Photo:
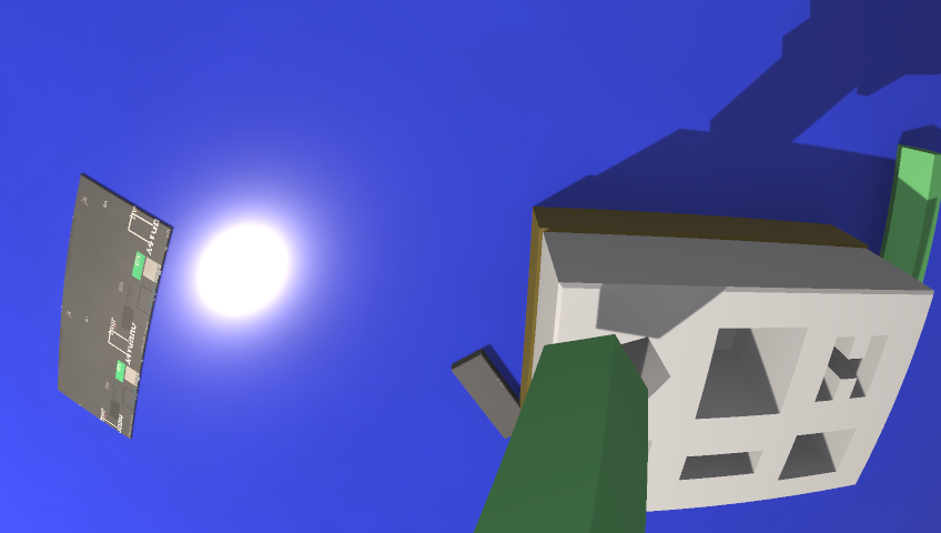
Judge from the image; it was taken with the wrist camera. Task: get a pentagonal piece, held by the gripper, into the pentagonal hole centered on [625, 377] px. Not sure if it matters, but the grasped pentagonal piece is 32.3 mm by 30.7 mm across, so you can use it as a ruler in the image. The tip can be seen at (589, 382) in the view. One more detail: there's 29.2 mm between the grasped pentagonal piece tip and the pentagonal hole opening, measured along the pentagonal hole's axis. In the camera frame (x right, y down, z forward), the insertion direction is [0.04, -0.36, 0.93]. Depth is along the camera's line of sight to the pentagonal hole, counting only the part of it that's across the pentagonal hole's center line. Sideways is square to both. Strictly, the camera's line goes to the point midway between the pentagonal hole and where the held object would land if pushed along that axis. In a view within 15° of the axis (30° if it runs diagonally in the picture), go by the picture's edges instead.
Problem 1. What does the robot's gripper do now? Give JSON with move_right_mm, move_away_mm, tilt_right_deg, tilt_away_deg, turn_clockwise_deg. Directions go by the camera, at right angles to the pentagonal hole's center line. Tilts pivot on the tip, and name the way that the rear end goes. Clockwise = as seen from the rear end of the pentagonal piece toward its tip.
{"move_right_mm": 11.3, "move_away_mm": 24.1, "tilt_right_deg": 13, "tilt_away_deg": 6, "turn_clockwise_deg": 1}
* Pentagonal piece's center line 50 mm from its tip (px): (564, 508)
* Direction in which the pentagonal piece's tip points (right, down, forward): [0.29, -0.33, 0.90]
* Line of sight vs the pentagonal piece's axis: 32.2°
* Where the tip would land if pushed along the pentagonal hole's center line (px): (574, 333)
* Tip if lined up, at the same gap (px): (645, 428)
